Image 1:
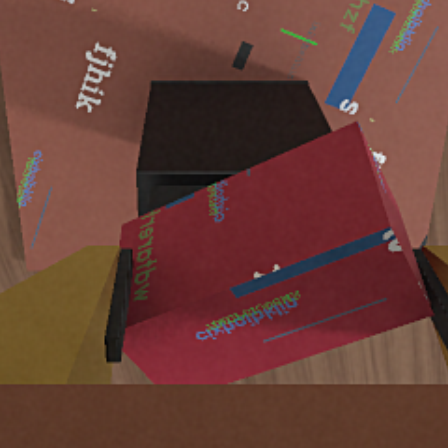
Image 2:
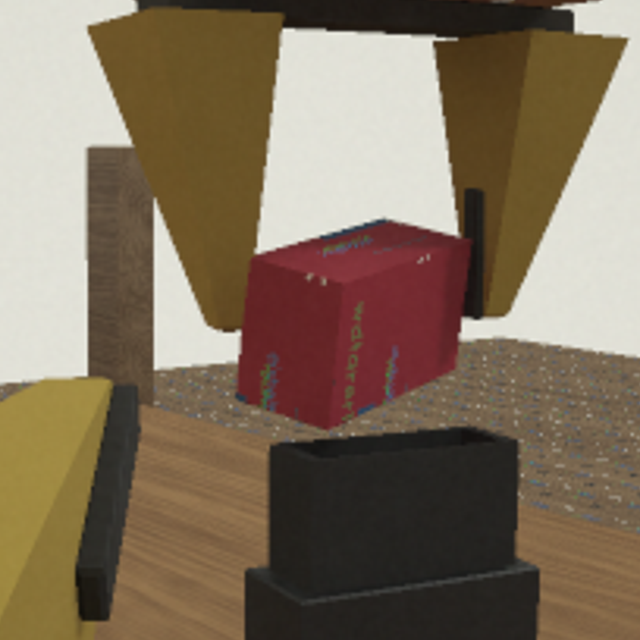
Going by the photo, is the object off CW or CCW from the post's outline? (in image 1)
It's off 29° CCW.
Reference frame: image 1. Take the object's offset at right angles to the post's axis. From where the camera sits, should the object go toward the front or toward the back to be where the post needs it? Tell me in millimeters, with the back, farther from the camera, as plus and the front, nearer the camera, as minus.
+18 mm
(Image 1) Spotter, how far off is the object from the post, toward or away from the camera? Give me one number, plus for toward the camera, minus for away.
+18 mm
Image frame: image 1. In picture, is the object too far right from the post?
Yes
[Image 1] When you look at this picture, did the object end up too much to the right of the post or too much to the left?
right
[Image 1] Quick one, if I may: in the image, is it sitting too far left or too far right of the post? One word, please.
right
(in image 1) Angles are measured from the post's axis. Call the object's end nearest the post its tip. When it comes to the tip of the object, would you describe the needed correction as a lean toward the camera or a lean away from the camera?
Away
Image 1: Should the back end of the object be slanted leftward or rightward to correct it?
It should be slanted rightward.
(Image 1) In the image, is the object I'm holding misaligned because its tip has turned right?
Yes
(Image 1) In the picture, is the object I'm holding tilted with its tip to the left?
No
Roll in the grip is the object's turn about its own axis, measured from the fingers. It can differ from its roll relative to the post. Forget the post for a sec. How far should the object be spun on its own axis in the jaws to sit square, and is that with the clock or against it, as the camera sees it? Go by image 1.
30 degrees with the clock
